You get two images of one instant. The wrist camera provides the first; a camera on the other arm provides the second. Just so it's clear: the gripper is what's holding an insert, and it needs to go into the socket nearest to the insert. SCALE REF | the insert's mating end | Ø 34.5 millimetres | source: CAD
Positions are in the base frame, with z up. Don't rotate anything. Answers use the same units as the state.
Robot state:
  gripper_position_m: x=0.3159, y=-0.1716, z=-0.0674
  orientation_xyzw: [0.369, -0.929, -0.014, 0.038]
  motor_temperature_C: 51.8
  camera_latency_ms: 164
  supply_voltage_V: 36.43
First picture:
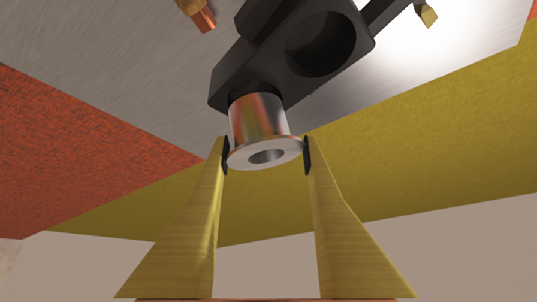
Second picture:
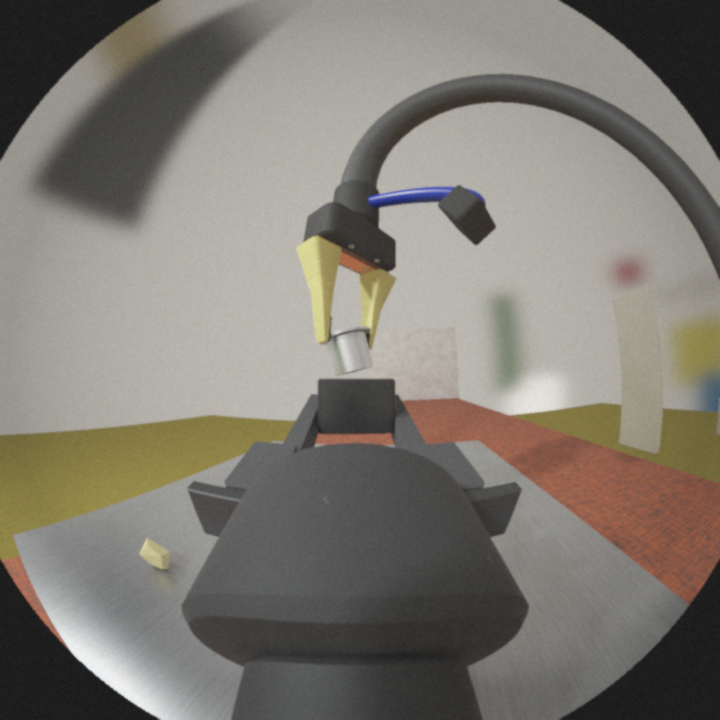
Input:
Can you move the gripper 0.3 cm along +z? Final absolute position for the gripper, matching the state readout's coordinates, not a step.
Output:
x=0.3159, y=-0.1716, z=-0.0644
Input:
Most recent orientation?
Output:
[0.369, -0.929, -0.014, 0.038]
